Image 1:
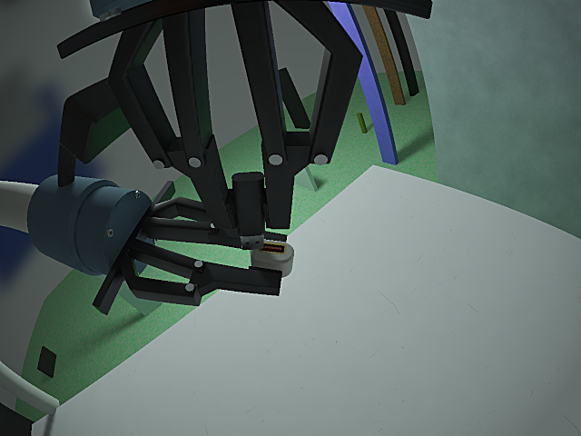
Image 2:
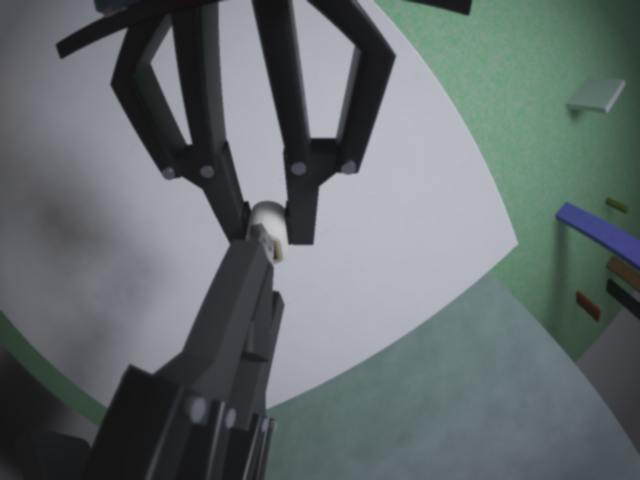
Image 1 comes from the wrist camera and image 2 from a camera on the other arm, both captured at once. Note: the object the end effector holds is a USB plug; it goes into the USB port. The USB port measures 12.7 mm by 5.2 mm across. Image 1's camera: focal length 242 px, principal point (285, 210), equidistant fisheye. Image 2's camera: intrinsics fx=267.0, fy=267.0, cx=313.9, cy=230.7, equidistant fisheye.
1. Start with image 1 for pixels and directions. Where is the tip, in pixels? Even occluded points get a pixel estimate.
(252, 246)
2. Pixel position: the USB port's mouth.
(272, 248)
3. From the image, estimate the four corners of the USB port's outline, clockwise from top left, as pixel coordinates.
(262, 243), (284, 245), (283, 253), (260, 250)
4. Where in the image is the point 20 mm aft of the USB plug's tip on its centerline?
(250, 220)
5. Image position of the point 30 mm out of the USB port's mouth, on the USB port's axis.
(273, 207)
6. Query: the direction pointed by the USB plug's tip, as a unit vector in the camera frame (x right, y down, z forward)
[-0.04, 0.75, 0.66]
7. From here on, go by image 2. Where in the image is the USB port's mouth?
(269, 250)
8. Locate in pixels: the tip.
(263, 233)
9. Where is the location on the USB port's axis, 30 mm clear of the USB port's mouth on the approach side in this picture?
(261, 320)
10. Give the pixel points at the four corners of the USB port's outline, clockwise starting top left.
(260, 241), (273, 241), (277, 259), (265, 259)
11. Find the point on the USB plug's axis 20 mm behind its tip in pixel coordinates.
(257, 280)
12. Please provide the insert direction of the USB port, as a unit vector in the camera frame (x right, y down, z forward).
[0.00, -0.77, 0.63]
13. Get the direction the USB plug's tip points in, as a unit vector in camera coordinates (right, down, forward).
[-0.03, -0.76, 0.64]
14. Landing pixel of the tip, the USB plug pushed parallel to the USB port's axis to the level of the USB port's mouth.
(263, 233)
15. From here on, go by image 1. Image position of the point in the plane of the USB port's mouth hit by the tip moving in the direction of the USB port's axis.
(252, 246)
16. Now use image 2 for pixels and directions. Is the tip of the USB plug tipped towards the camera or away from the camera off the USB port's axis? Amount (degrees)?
1° away
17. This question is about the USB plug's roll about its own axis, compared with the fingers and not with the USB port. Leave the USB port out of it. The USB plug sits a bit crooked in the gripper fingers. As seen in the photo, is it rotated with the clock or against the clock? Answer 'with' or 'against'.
against
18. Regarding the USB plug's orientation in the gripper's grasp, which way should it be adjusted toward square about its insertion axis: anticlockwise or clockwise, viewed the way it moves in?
Clockwise
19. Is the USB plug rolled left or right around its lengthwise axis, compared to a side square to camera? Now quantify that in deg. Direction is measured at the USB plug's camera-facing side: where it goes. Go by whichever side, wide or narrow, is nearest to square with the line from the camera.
29° left
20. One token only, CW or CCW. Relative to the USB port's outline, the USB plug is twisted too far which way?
CCW
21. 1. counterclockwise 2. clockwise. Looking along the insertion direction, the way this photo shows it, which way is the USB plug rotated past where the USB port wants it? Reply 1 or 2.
1
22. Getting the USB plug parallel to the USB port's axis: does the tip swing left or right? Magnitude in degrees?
1° right
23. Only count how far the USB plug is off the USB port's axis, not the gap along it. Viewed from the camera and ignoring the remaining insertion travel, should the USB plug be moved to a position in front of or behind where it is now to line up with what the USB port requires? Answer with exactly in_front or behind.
behind
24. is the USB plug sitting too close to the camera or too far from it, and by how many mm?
too close to the camera, 10.6 mm
